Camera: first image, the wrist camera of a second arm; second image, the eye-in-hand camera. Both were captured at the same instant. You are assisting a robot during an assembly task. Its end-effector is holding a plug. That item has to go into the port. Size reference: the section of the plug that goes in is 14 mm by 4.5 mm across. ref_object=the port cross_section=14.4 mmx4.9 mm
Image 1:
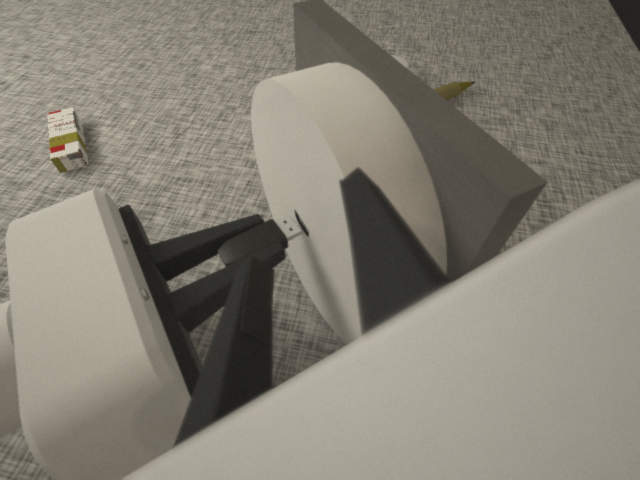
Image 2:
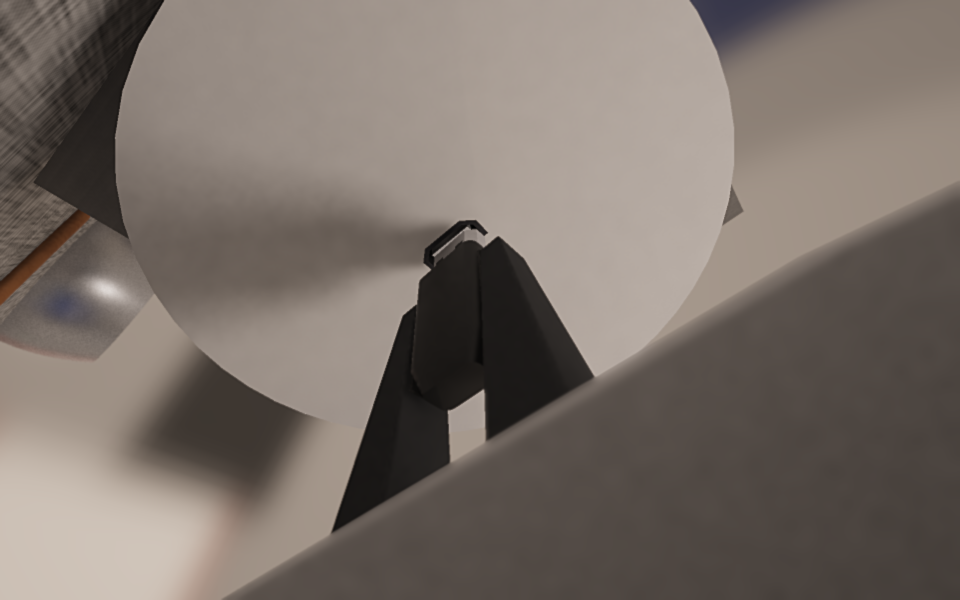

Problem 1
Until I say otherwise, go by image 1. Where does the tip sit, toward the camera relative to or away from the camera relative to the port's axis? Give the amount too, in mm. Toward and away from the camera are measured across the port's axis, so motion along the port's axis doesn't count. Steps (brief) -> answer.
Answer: Image 1: tip at (295, 224), port at (301, 224)
Image 2: tip at (456, 248), port at (451, 244)
Let g be the gap along the axis, d the offset away from image 1's camera, and s the offset downward in image 1
s ≈ -0.7 mm
In image 1 it looks 3.1 mm out along the axis: 0.97 g + 0.26 d = 3.1
In image 2 it looks 1.1 mm out along the axis: 0.52 g - 0.85 d - 0.06 s = 1.1
Solving: g = 3.0 mm, d = 0.6 mm
Answer: away, 0.6 mm
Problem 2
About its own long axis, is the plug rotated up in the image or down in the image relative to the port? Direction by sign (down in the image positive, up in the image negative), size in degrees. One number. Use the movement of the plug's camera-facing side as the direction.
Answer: -5
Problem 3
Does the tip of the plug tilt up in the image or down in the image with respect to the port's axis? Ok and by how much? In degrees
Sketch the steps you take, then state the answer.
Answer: Tip at (295, 224)
30 mm back along its center line: (243, 251)
If it were straight, that would be at (241, 246)
The difference has a component of 5.5 px down in the image
At about 2.02 px/mm, that's 5.5 / 2.02 = 2.7 mm
Its back end leans asin(2.7 / 30) = 5° that way, so its tip points up in the image
Answer: up, 5°
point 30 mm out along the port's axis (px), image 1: (247, 245)
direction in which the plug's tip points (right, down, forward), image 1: [0.85, -0.44, 0.30]
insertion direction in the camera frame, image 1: [0.89, -0.36, 0.29]
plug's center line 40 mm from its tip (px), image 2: (459, 383)
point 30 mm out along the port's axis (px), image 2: (467, 328)
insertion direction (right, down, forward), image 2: [-0.14, -0.61, 0.78]
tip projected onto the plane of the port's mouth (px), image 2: (454, 242)
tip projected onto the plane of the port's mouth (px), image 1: (300, 222)
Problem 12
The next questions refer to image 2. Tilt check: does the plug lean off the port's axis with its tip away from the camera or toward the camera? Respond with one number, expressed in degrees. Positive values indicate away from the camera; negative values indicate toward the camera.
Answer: 0
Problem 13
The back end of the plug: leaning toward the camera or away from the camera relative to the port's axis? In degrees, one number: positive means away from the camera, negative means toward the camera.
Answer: 0
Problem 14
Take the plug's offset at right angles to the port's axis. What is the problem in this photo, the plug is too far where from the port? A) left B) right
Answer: B
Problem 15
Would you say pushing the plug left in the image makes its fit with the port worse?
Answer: No
